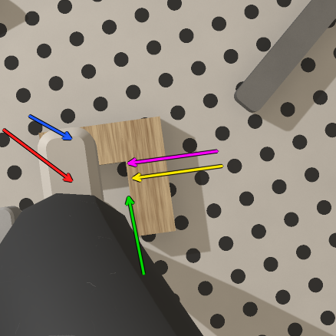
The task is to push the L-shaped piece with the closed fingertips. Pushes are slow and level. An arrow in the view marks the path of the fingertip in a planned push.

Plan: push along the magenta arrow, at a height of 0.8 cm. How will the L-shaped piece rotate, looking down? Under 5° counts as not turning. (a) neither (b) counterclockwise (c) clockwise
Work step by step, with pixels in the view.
The push goes from [216, 151] to [129, 163].
In the view, it goes mostly left.
The center of mass is at [120, 164].
The push's line passes through the center of mass.
Pushing left, through the center of mass, slides it with almost no turn.
Answer: a
